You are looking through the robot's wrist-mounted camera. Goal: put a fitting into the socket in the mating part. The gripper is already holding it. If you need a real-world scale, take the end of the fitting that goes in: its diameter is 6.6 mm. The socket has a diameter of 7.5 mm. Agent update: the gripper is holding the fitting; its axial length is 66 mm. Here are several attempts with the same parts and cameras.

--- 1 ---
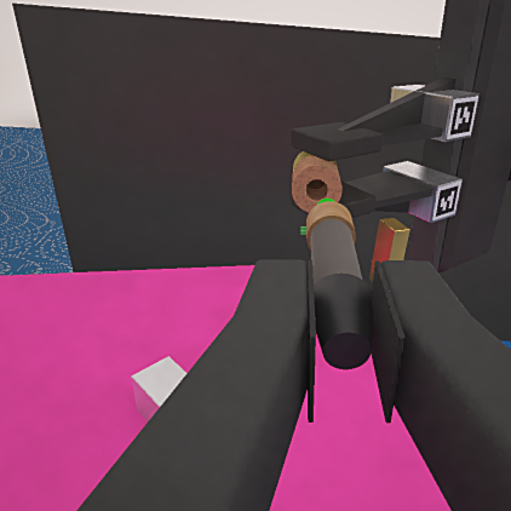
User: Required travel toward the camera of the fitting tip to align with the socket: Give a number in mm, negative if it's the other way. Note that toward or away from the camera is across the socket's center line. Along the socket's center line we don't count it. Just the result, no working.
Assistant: +0.4
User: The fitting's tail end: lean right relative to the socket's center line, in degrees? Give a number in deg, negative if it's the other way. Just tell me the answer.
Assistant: 0
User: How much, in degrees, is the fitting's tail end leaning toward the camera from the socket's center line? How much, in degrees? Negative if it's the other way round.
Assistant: 0
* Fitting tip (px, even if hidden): [326, 206]
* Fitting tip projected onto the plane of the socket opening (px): [324, 190]
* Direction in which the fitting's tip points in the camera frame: [0.00, -0.48, 0.87]

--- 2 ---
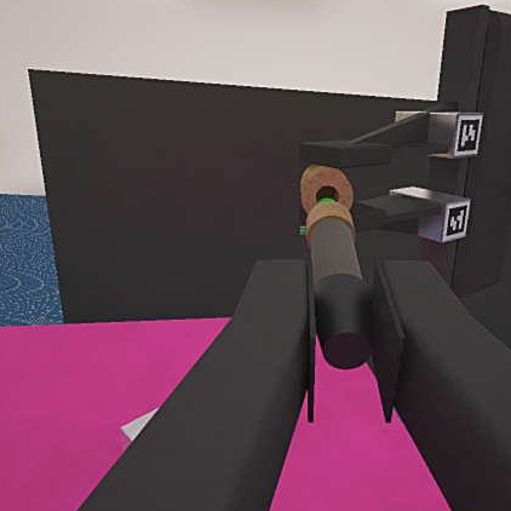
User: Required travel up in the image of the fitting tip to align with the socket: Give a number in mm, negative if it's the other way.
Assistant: +0.9
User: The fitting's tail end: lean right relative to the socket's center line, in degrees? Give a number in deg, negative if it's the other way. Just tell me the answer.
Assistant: -1
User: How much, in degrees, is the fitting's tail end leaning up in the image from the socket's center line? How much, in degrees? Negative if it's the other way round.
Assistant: -9
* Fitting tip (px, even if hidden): [326, 206]
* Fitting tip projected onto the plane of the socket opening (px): [324, 199]
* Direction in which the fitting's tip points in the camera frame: [0.00, -0.48, 0.87]

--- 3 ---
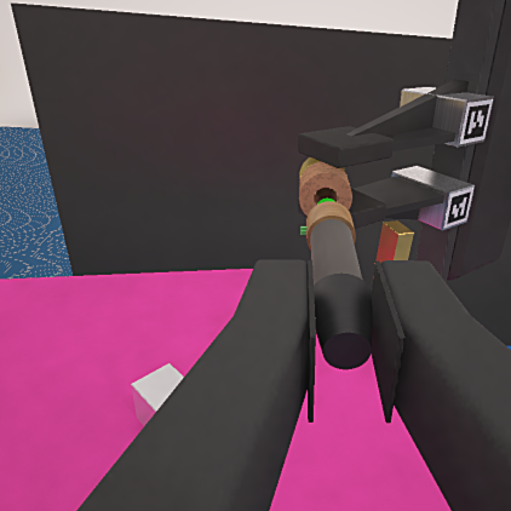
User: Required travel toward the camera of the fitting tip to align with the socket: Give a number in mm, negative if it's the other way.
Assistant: 0.0
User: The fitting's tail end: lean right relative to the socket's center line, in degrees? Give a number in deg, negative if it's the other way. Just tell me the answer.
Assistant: 0
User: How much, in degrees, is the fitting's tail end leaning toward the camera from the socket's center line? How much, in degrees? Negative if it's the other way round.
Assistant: 0
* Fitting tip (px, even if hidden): [326, 206]
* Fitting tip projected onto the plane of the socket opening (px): [325, 198]
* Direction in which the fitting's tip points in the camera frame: [0.00, -0.48, 0.87]
